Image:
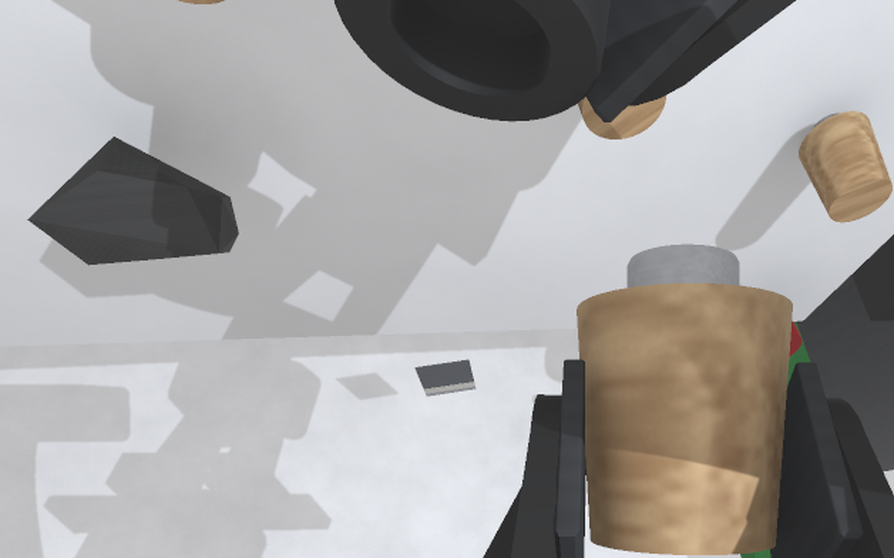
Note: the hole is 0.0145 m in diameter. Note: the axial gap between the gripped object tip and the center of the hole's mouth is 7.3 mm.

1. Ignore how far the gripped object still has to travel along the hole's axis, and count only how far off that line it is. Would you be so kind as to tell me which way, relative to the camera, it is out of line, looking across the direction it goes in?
Away from the camera

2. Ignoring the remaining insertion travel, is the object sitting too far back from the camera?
Yes.

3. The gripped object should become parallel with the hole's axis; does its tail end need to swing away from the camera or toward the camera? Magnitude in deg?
Toward, 4°

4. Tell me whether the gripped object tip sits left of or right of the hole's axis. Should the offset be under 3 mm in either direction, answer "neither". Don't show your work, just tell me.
Right

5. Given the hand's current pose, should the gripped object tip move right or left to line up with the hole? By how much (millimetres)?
Left, 25.2 mm

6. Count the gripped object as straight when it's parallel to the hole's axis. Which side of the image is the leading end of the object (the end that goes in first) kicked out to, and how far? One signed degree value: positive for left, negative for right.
7°
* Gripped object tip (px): [682, 261]
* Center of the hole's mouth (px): [471, 43]
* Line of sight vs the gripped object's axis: 73°
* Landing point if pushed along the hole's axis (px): [689, 207]
